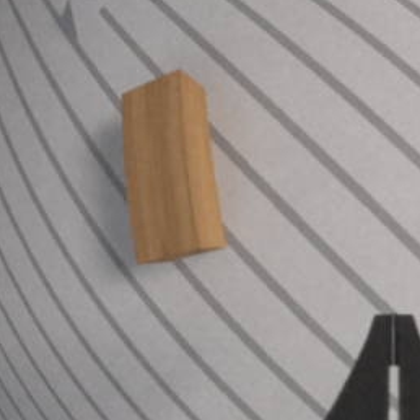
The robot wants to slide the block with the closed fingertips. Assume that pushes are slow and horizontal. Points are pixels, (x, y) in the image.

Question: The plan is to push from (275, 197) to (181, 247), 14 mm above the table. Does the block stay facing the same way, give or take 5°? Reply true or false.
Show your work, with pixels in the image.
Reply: In the image, it goes mostly left.
The center of mass is at (169, 168).
The push's line passes below the center of mass.
Pushing left, below the center of mass, turns it clockwise.
Answer: false
